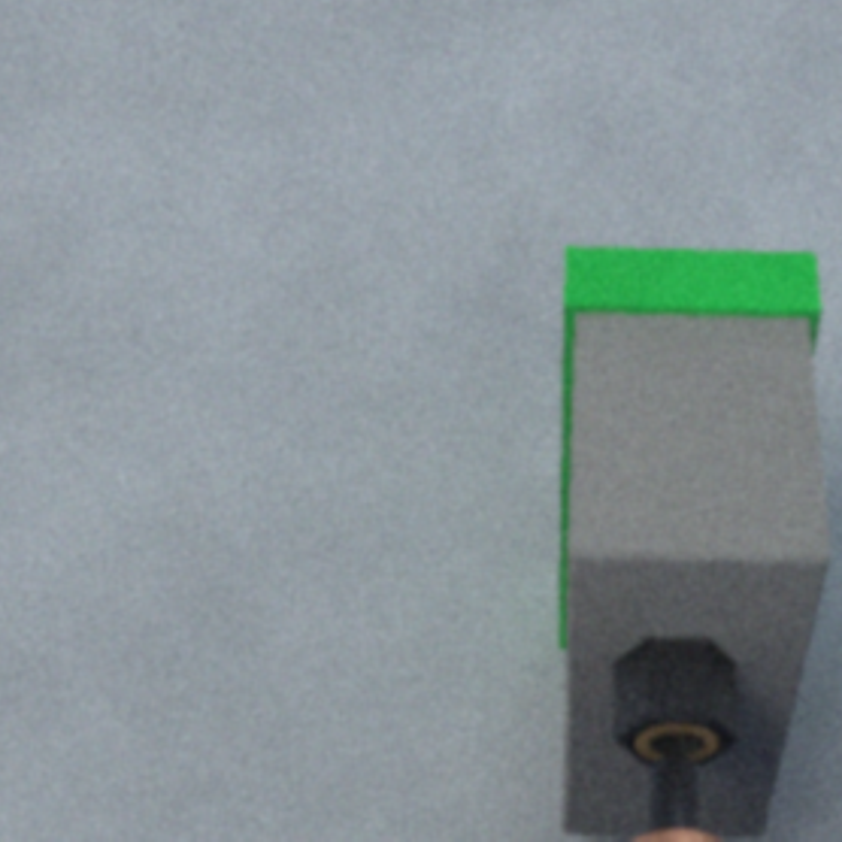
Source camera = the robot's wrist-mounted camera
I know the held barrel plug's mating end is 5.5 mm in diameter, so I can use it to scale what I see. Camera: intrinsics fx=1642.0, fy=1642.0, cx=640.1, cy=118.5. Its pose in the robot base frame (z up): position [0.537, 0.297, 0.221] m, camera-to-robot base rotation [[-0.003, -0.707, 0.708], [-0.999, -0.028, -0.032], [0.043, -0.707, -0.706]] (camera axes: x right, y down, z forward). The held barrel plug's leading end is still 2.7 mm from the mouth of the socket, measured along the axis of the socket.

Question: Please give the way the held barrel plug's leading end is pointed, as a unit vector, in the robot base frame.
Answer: [0.98, 0.00, -0.18]

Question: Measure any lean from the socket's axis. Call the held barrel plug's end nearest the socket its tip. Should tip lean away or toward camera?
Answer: toward

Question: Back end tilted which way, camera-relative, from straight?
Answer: Toward the camera.

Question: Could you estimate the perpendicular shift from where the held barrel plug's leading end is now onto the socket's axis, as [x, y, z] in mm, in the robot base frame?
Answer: [0.0, -0.5, -1.1]

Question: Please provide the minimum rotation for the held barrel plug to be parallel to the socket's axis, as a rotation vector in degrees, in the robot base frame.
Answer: [0, -10, 0]

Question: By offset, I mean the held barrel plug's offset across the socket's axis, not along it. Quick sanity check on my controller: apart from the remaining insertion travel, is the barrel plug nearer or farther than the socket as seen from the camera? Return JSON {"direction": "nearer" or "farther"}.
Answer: {"direction": "nearer"}
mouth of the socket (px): (676, 743)
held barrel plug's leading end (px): (672, 765)
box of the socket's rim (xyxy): [646, 730, 706, 756]
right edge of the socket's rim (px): (706, 743)
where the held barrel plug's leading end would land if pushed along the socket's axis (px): (672, 739)
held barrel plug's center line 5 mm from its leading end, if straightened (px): (673, 814)
